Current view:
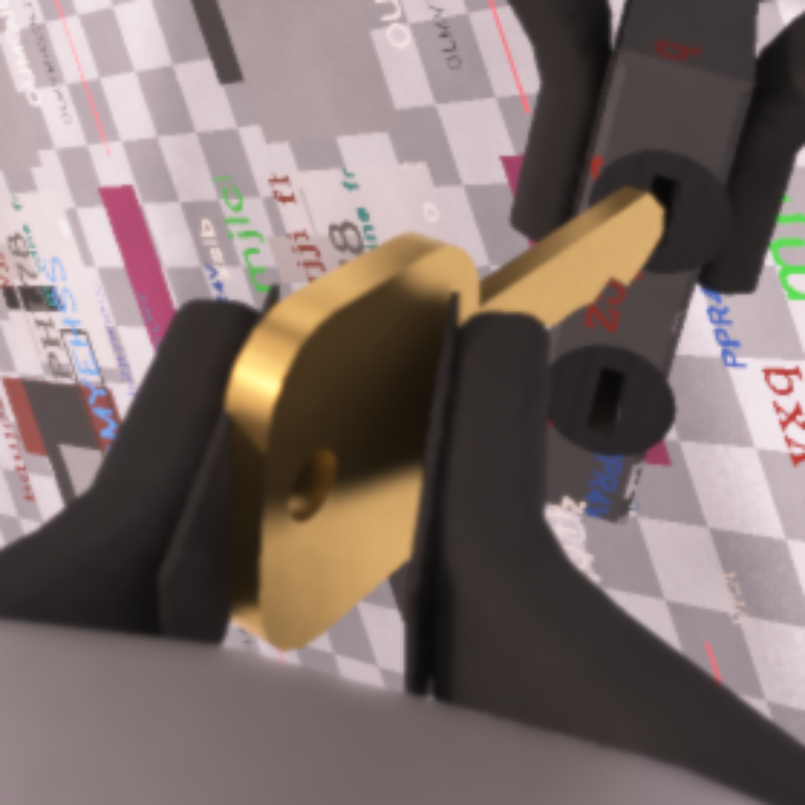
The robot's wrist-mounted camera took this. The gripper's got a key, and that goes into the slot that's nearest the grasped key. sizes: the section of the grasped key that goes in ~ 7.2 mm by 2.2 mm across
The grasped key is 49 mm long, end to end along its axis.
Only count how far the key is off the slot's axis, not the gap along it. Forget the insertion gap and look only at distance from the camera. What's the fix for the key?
Move it away from the camera.
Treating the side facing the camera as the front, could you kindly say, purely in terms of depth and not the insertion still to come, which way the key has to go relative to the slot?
Toward the back
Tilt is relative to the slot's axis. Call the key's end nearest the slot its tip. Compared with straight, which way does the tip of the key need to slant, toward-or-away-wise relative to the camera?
Toward the camera
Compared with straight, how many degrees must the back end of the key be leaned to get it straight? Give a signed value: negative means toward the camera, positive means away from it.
+10°
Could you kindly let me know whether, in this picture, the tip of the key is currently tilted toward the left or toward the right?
The tip is tilted toward the right.
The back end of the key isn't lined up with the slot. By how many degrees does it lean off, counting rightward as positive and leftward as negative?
-24°
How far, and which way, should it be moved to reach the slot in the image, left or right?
0.7 mm right
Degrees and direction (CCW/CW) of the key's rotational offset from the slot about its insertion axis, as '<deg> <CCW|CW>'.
12 CCW
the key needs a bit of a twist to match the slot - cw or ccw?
cw
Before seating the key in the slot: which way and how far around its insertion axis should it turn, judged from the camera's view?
clockwise 12°
